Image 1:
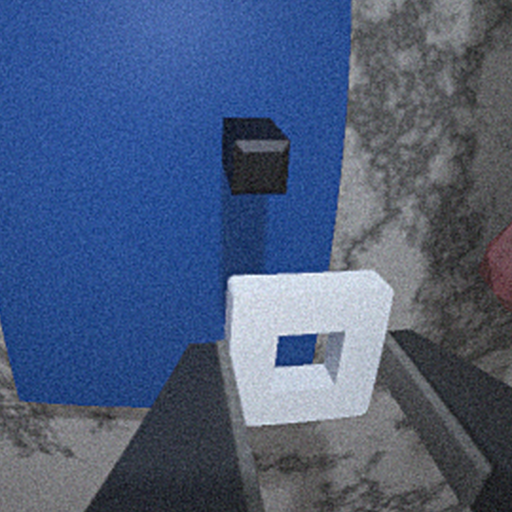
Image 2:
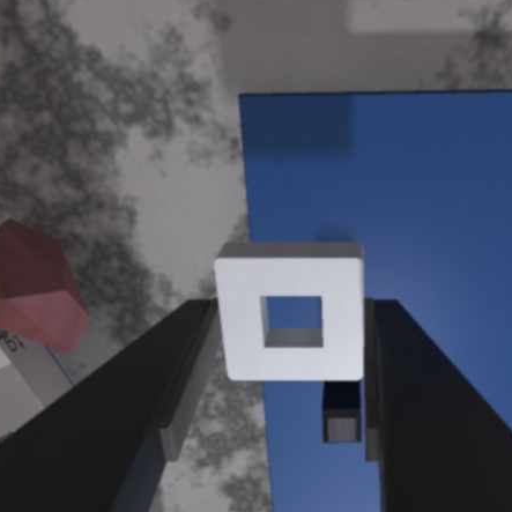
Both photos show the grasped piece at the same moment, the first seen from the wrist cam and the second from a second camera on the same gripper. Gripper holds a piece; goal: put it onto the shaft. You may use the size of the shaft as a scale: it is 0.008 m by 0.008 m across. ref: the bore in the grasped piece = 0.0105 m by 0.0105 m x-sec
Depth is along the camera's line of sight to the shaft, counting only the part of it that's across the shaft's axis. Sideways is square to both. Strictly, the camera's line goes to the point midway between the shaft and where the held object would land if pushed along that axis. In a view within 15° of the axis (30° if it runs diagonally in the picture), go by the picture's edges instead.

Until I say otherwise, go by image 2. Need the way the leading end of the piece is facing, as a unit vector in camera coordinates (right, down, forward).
[0.00, -0.47, 0.88]
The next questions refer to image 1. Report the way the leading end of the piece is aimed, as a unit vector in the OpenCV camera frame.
[0.00, -0.21, 0.98]
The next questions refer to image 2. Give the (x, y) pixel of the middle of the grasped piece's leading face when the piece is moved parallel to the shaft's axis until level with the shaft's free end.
[296, 299]
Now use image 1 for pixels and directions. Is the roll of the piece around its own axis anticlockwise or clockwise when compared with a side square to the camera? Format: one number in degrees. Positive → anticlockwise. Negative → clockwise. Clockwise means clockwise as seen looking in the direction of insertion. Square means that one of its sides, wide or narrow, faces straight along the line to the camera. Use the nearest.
-27.2
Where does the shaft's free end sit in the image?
[262, 171]
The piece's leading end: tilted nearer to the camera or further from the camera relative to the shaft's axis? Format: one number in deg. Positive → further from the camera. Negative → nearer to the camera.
5.6
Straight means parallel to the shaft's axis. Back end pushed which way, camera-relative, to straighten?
Away from the camera.
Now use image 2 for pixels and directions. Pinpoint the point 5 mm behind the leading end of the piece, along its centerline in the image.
[293, 317]
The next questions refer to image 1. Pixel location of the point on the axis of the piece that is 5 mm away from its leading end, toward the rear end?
[305, 356]
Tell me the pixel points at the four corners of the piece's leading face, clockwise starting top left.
[227, 274], [377, 268], [353, 391], [219, 401]
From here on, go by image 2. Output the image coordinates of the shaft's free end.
[341, 429]
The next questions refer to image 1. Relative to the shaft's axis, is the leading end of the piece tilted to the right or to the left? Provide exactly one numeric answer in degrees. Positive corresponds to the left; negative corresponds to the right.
3.5
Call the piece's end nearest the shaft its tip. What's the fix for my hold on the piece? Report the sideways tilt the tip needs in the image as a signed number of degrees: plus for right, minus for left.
3.5°
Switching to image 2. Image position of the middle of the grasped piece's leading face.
[295, 303]
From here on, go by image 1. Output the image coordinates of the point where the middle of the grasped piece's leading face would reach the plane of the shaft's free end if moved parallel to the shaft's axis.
[295, 334]
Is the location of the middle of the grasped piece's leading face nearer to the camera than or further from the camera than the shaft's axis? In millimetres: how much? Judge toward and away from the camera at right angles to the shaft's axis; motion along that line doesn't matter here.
further, 29.0 mm
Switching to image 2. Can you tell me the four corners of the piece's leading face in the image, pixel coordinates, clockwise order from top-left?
[221, 241], [363, 241], [362, 358], [235, 358]
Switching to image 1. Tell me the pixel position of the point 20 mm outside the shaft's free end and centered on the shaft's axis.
[297, 235]
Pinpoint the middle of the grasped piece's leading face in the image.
[297, 340]
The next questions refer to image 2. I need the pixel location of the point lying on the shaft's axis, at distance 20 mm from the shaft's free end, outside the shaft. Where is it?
[340, 498]
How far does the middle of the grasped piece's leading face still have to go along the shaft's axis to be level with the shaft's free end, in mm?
1.7 mm
